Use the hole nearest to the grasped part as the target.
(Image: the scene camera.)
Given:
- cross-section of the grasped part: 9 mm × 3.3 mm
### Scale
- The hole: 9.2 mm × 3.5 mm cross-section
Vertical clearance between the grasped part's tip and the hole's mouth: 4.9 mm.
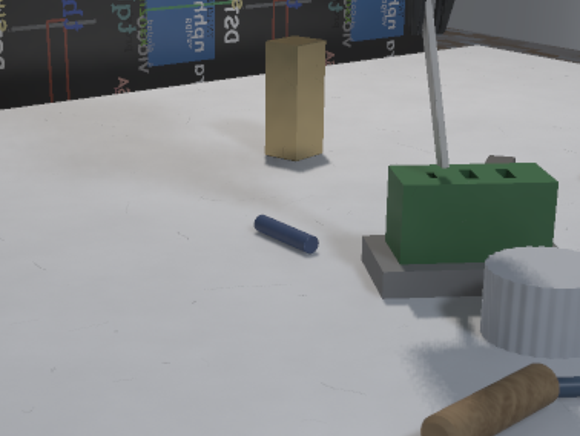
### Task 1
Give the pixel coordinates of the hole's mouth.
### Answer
(431,175)
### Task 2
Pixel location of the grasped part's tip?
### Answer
(443,166)
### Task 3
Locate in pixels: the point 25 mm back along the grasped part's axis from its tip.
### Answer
(437,109)
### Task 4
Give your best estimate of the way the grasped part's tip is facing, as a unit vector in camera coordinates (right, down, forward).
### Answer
[0.15, 0.94, 0.31]
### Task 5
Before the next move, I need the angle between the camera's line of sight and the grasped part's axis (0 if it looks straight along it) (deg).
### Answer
77.0
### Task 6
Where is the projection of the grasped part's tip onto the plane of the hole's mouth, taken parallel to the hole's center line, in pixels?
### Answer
(442,177)
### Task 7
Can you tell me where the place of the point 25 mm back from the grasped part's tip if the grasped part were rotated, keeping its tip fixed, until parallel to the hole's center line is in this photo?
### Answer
(446,109)
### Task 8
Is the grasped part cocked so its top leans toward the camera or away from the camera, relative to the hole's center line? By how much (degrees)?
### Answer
1.4° away
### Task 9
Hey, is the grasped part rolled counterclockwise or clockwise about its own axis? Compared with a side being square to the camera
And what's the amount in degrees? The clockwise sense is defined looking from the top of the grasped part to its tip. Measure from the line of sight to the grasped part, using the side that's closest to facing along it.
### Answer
Hard to tell from this view: probably between 8.0° counterclockwise and 42.0° counterclockwise. I'd look again from closer, or from another side.
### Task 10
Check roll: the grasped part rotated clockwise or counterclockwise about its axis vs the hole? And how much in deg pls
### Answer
Can't tell exactly from this view: somewhere between 3.0° clockwise and 32.0° counterclockwise. A closer look or another angle would help.
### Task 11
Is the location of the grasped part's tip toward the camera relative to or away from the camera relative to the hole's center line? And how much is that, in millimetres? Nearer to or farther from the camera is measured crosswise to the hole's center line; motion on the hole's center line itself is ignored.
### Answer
Can't tell exactly from this view: probably between 10.0 mm toward and 1.0 mm away. A closer look or another angle would help.
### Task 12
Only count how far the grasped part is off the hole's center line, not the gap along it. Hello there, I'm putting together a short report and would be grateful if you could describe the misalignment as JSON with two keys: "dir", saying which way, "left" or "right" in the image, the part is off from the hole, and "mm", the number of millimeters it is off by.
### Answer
{"dir": "right", "mm": 4.7}
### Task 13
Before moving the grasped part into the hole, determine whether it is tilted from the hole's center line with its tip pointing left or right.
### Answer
right
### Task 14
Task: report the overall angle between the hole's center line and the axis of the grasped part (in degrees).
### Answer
9.3
